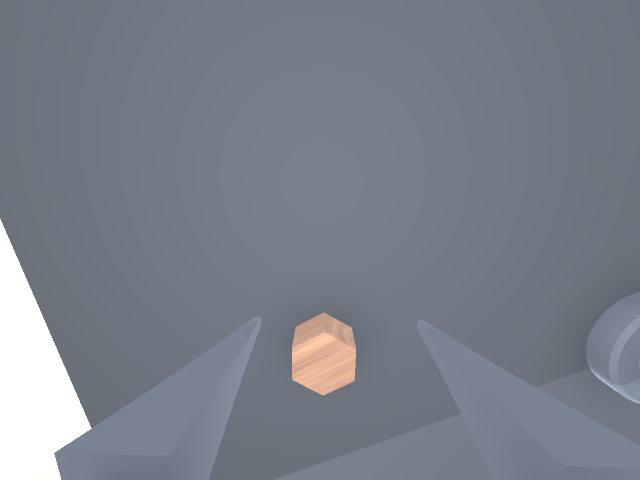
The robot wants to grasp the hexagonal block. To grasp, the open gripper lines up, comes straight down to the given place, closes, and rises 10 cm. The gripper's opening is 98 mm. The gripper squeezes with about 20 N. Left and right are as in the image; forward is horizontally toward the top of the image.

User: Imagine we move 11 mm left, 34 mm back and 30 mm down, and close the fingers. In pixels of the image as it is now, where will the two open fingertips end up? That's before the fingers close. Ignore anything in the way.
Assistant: (258, 339) and (385, 342)

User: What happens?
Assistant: It's held firmly, and lifts cleanly.

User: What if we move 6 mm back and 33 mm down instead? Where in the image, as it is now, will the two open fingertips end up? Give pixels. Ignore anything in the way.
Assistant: (271, 304) and (400, 307)

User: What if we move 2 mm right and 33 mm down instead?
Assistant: (274, 297) and (404, 300)
